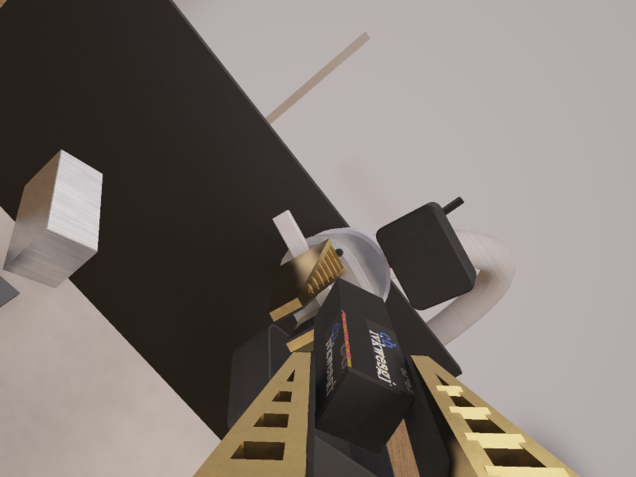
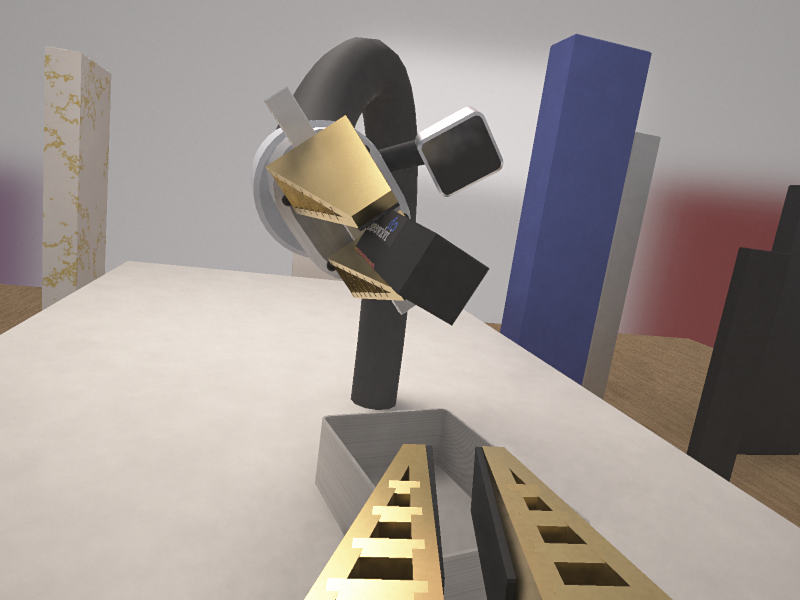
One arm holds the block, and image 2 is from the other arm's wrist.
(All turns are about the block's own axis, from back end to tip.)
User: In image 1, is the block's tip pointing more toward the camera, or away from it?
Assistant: Away

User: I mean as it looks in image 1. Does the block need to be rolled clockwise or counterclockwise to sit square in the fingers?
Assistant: Counterclockwise

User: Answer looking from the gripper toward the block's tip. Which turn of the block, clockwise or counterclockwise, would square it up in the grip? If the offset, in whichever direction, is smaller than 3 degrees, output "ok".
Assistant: Counterclockwise

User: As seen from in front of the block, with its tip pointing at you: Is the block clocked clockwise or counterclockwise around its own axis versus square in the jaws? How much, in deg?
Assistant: Counterclockwise, 25 degrees

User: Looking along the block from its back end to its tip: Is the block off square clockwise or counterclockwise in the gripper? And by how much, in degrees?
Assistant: Clockwise, 25 degrees
